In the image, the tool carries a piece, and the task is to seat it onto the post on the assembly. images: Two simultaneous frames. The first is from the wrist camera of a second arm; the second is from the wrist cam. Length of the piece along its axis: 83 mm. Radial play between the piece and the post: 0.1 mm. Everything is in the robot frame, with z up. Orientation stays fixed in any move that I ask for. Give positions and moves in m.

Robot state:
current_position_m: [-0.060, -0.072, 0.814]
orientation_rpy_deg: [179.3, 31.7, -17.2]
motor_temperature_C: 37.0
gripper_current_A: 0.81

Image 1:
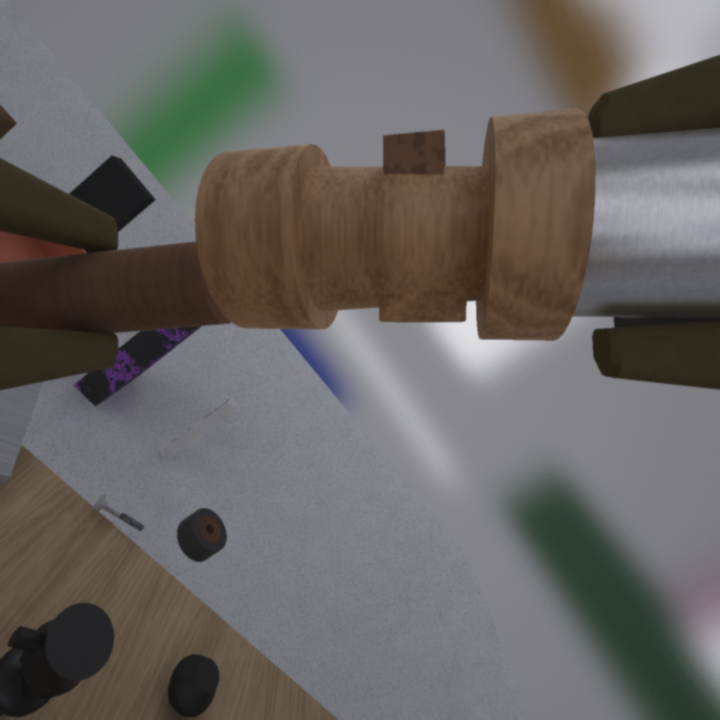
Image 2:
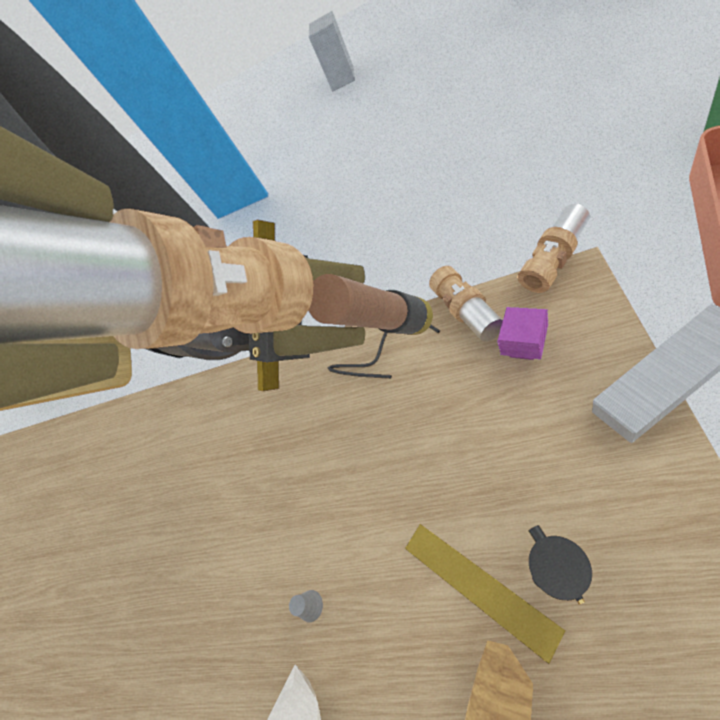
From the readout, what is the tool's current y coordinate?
-0.072 m
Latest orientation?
[179.3, 31.7, -17.2]
